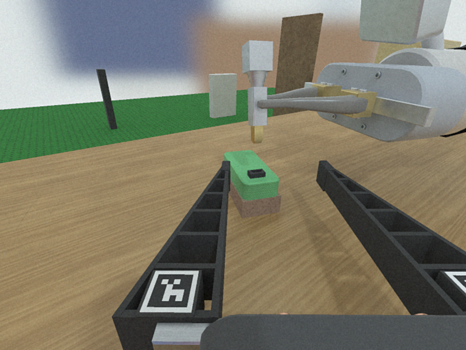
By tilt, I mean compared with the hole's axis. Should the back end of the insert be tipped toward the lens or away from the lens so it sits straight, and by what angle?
Toward the lens, 12°

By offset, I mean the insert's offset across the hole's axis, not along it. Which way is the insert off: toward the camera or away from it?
Toward the camera, 5.1 mm.

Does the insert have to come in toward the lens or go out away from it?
out

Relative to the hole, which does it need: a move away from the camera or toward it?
away

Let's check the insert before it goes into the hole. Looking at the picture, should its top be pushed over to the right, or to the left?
Right

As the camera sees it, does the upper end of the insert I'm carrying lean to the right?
No
